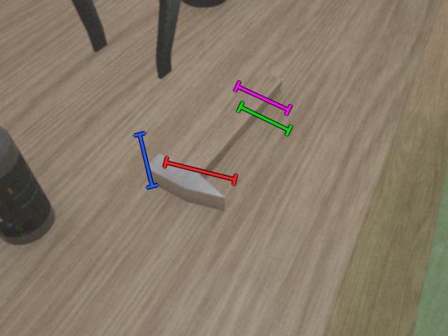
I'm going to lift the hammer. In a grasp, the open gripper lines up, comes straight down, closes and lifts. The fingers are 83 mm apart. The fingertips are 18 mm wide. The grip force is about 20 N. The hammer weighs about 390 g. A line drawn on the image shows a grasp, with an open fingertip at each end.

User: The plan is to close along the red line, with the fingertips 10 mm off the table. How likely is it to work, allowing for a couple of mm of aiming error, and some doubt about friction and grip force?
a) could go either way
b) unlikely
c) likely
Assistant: b
